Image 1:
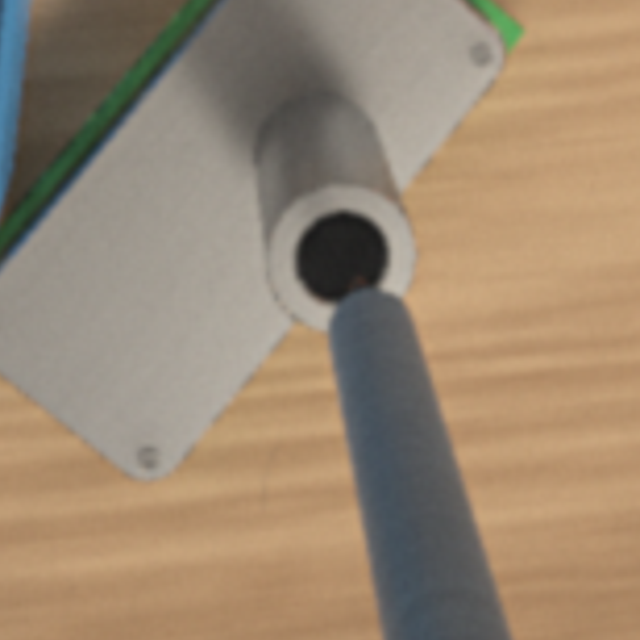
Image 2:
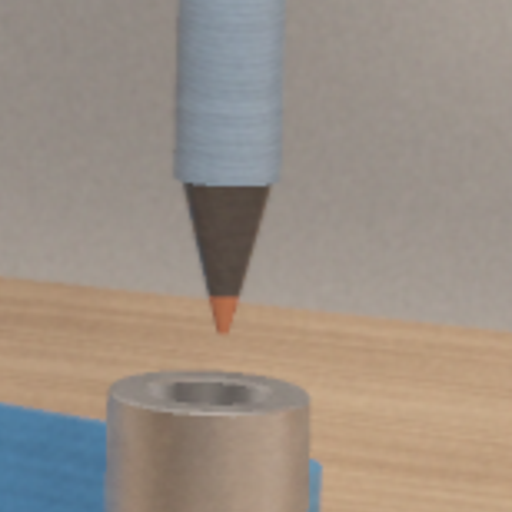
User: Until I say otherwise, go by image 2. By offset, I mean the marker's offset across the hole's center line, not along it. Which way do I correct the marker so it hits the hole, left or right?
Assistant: left
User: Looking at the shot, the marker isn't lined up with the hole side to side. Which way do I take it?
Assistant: Left
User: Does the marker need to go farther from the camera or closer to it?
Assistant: Farther from the camera, by 2 mm.
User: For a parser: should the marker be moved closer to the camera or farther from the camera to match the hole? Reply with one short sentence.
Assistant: It should be moved farther from the camera.
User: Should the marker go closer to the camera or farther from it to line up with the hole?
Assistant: Farther
